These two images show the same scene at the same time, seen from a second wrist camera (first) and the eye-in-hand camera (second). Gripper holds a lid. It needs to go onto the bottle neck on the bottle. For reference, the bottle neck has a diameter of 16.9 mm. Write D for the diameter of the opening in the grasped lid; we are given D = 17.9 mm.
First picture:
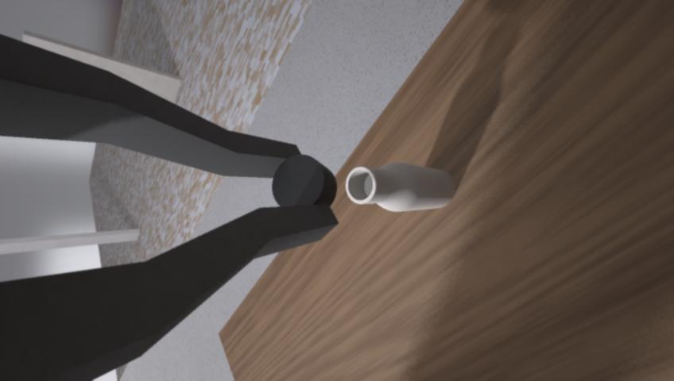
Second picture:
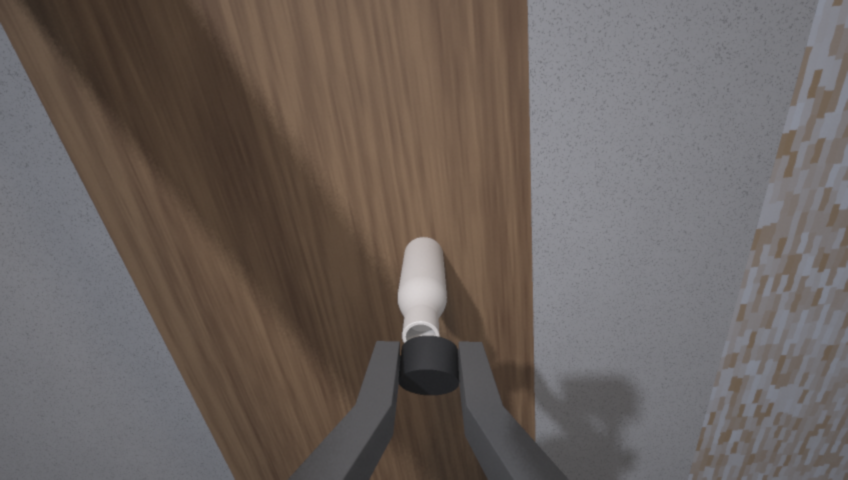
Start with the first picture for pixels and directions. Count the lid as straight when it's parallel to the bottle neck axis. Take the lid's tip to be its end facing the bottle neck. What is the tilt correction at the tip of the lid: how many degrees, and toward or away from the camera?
18.2° toward the camera
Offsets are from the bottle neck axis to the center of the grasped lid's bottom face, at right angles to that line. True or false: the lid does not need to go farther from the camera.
True
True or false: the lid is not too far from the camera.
False
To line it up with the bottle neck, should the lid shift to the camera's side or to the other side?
the camera's side
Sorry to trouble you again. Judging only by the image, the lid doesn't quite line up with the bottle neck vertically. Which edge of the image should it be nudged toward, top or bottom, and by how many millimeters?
Top, 2.9 mm
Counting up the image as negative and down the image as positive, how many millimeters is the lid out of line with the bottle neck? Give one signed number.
+2.9 mm
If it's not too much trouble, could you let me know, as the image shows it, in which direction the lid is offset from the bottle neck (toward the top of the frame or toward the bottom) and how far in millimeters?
Toward the bottom of the frame, 2.9 mm
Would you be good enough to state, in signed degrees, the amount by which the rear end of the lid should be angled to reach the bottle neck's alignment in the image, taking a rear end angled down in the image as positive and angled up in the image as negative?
+12.5°
